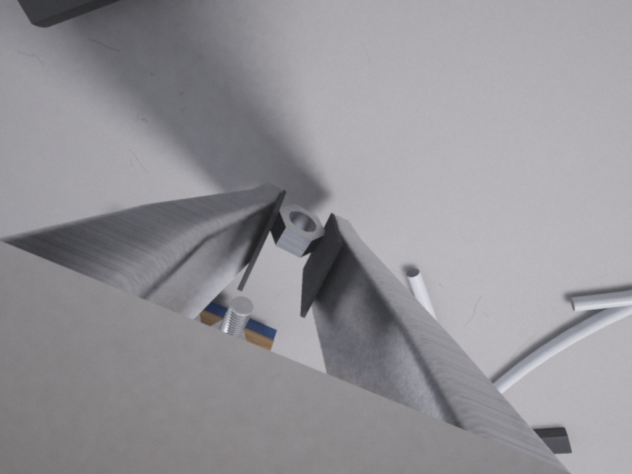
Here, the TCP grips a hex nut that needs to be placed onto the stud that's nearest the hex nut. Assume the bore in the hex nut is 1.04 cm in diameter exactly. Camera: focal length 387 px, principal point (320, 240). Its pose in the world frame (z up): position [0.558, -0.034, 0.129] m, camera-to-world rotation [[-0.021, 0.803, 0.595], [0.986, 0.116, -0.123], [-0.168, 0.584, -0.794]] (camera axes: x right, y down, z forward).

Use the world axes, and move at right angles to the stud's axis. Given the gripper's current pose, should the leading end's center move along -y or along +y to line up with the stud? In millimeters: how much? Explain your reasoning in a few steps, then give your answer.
Move right ≈ -5.1 mm, along [0.40, 0.92, 0.05]
Move to the far side ≈ -0.5 mm, along [0.02, 0.04, -1.00]
y: -5.1 × 0.92 + -0.5 × 0.04 = -4.7 mm
Answer: -y, 4.7 mm
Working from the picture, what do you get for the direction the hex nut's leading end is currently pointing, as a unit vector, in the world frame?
[0.89, -0.45, 0.07]
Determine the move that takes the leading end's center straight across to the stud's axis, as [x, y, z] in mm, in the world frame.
[-2.0, -4.7, 0.2]
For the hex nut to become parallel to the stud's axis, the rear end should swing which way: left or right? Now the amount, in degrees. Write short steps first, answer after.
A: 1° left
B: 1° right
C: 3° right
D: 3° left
Leading end at (291, 239)
10 mm back along its center line: (304, 218)
If it were straight, that would be at (302, 218)
The difference has a component of 1.7 px right
At about 3.0 px/mm, that's 1.7 / 3.0 = 0.6 mm
Its rear end leans asin(0.6 / 10) = 3° that way, so its leading end points left
Answer: D
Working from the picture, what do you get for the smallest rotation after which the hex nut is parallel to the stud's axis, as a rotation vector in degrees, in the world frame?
[2, 4, 4]
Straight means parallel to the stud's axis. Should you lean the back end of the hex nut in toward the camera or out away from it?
toward
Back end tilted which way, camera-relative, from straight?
Away from the camera.
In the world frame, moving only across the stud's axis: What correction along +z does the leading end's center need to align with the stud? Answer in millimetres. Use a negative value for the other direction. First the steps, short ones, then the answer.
Move right ≈ -5.1 mm, along [0.40, 0.92, 0.05]
Move to the far side ≈ -0.5 mm, along [0.02, 0.04, -1.00]
z: -5.1 × 0.05 + -0.5 × -1.0 = 0.2 mm
Answer: 0.2
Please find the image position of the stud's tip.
(242, 305)
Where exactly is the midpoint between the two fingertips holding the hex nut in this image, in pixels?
(294, 231)
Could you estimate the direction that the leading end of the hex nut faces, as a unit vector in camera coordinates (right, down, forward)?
[-0.48, 0.70, 0.53]
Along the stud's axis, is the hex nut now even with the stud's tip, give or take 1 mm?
No
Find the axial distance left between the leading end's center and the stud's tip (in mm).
42.1 mm
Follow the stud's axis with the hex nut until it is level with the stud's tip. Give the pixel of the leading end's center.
(254, 309)
